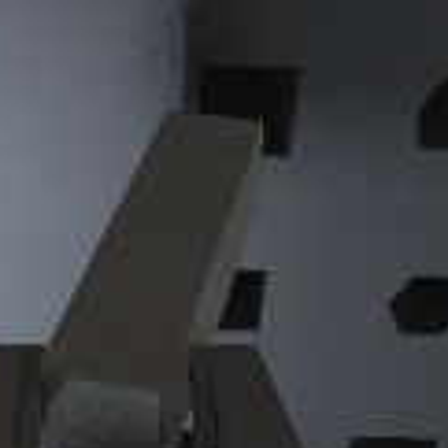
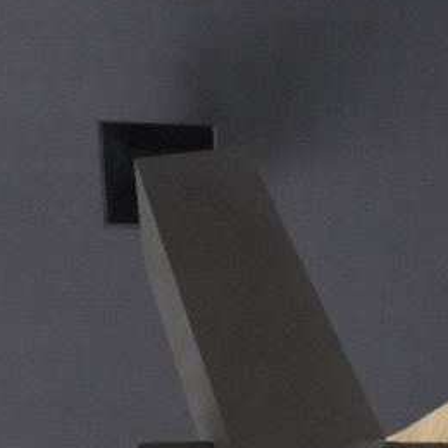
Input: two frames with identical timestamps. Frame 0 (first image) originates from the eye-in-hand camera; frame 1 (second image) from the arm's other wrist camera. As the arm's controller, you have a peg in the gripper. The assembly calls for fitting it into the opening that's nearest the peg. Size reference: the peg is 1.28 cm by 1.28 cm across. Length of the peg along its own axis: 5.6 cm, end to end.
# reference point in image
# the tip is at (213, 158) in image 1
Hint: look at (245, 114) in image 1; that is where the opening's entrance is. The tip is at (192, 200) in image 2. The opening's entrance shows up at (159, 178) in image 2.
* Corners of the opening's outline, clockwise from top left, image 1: (200, 67), (299, 70), (287, 158), (193, 155)
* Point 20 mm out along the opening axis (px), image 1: (256, 190)
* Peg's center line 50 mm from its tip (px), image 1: (117, 388)
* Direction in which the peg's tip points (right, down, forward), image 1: [0.25, -0.63, 0.74]
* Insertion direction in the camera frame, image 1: [0.00, -0.66, 0.75]
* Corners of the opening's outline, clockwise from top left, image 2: (100, 124), (212, 128), (214, 228), (107, 225)
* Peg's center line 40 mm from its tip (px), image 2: (270, 402)
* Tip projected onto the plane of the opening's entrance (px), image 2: (197, 165)
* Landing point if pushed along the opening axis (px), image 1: (209, 125)

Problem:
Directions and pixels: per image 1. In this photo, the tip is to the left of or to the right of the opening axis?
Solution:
Left

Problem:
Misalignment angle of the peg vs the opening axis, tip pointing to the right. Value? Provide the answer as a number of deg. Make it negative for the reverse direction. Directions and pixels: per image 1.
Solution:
14

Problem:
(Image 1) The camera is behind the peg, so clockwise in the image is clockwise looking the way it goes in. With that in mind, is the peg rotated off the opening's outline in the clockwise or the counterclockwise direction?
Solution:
It's rotated off in the counterclockwise direction.

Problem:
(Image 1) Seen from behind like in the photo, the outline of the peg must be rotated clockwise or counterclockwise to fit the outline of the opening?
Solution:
clockwise

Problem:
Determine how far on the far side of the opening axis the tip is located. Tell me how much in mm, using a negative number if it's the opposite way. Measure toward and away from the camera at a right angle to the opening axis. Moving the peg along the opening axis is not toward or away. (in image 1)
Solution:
1

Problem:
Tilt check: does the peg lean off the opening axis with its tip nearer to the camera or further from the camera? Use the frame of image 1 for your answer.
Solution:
Further

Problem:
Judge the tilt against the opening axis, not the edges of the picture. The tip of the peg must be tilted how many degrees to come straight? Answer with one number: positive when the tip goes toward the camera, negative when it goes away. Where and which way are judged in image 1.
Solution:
+4°

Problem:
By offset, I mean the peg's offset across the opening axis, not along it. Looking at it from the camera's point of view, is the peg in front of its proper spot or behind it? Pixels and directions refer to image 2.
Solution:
front

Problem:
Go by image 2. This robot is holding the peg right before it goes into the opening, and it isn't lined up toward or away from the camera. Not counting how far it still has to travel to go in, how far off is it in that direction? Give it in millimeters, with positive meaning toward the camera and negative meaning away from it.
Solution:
+3 mm

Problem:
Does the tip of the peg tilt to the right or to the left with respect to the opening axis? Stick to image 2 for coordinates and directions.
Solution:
Left

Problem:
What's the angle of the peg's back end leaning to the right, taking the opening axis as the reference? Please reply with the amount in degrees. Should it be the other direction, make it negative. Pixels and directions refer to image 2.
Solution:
14
